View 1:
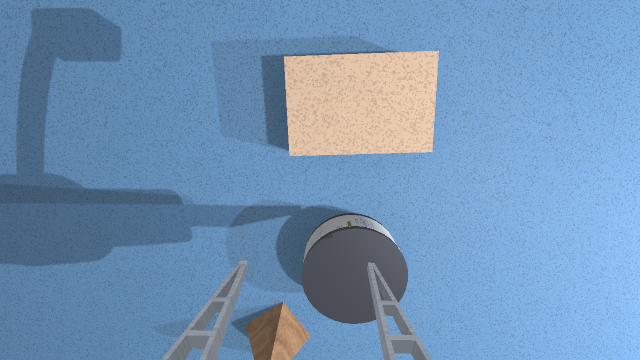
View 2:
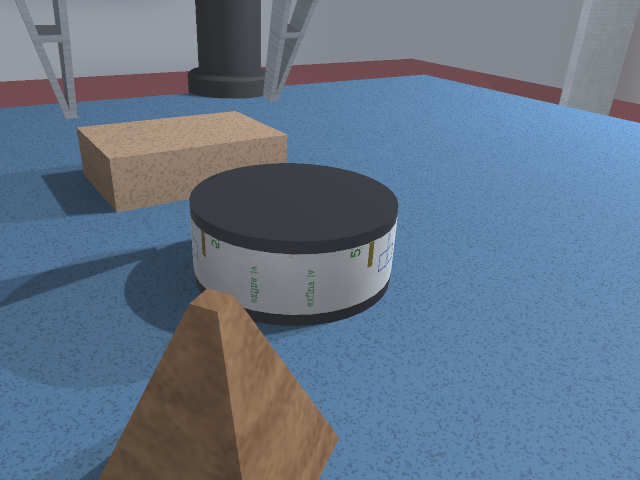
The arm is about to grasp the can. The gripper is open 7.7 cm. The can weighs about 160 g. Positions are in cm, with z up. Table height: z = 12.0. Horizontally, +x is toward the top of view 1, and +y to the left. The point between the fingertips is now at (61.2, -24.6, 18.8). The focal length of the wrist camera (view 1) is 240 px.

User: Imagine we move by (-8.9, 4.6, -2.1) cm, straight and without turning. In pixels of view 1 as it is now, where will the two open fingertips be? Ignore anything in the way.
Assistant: (205, 349) and (300, 351)

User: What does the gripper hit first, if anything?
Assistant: Nothing
